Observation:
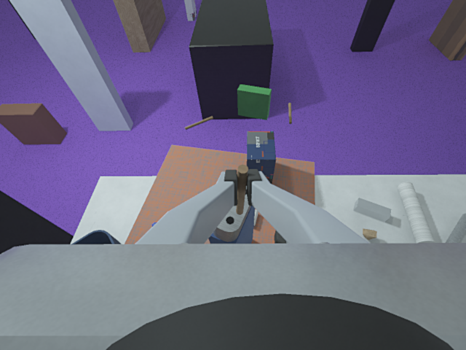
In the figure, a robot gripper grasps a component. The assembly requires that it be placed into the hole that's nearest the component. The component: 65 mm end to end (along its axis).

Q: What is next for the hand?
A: Swing the component's back end 2 deg to the right and 3 deg further from the camera, pivoting on its tip. Shift the component 6.9 mm to the left and 4.8 mm nearer to the camera. Then slide it straight in.
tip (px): (239, 211)
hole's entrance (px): (230, 220)
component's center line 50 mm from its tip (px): (241, 181)
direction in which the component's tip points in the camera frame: [0.00, 0.52, 0.85]
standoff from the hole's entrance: 10.0 mm
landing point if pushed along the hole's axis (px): (238, 216)
